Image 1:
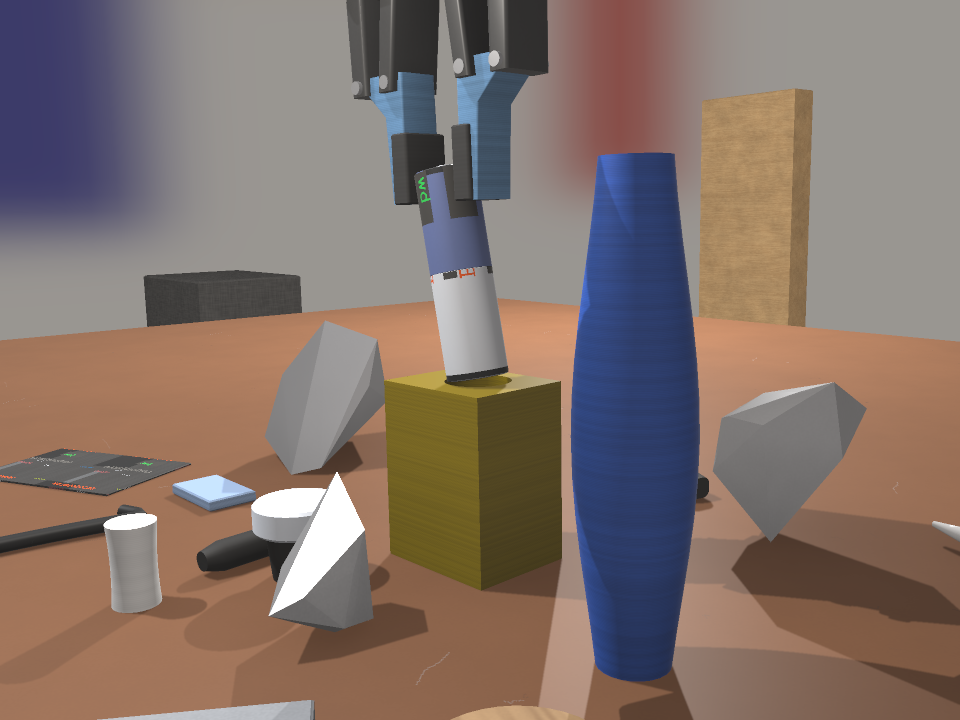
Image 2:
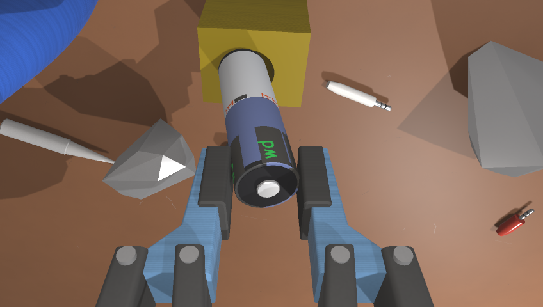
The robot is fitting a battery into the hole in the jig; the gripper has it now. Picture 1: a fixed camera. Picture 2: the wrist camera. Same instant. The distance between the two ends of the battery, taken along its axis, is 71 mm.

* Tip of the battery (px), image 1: [478, 377]
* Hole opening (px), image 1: [478, 380]
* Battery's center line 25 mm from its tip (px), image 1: [466, 303]
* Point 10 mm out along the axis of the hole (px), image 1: [477, 351]
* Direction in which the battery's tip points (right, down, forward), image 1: [0.16, 0.99, 0.03]
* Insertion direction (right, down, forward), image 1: [0.02, 0.99, 0.15]
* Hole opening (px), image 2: [248, 72]
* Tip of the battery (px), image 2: [241, 69]
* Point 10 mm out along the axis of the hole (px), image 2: [247, 85]
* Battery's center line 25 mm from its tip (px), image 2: [249, 102]
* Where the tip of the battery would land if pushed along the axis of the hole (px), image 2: [242, 67]
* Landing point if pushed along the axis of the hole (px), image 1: [478, 382]

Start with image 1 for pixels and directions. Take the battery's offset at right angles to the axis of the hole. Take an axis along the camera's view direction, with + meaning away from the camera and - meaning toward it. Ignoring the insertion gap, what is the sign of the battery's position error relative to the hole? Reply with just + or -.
-

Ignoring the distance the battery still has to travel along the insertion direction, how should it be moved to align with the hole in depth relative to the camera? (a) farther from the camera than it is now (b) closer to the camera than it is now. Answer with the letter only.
a

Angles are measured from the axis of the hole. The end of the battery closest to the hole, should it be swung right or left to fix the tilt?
It should be swung left.

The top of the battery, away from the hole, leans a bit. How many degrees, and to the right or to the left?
7.9° to the left

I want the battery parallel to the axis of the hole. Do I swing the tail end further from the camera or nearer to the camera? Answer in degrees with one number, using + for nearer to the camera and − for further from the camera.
7.1
